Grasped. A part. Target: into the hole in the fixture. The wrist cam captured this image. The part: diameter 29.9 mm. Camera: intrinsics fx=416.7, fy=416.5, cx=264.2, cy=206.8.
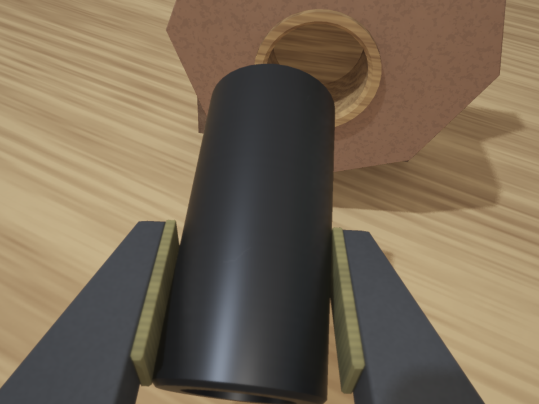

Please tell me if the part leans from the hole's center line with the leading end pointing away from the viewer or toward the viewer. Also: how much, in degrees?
Toward, 16°
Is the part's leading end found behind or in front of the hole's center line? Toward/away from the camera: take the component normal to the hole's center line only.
In front
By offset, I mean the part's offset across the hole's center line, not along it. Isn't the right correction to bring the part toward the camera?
No
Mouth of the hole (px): [316, 77]
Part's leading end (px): [272, 111]
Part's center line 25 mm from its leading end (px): [261, 202]
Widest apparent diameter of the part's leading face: 125 px
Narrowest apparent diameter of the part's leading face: 84 px
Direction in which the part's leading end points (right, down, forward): [0.10, -0.88, 0.47]
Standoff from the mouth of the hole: 31.5 mm
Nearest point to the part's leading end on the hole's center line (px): [312, 139]
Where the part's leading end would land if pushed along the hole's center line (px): [283, 51]
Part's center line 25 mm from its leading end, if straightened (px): [260, 181]
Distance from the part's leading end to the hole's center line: 12.8 mm
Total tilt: 16°
